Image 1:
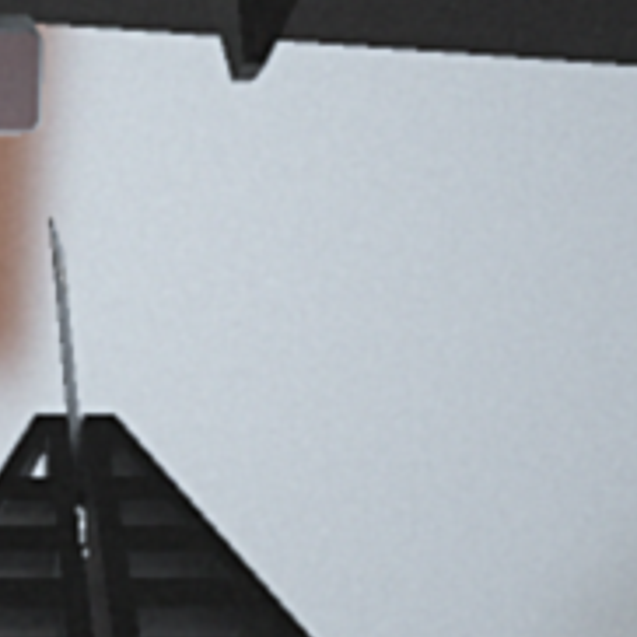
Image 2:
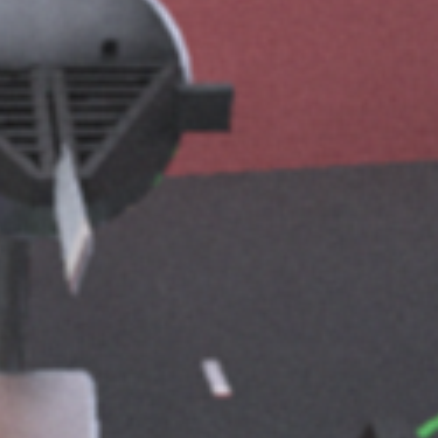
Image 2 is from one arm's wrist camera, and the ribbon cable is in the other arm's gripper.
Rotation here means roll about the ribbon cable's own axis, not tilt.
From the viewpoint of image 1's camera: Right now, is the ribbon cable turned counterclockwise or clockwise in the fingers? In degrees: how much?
counterclockwise, 17 degrees

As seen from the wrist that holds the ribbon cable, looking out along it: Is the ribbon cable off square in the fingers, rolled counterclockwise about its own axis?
yes

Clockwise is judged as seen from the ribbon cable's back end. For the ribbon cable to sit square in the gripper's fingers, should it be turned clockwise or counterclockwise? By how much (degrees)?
clockwise, 17 degrees
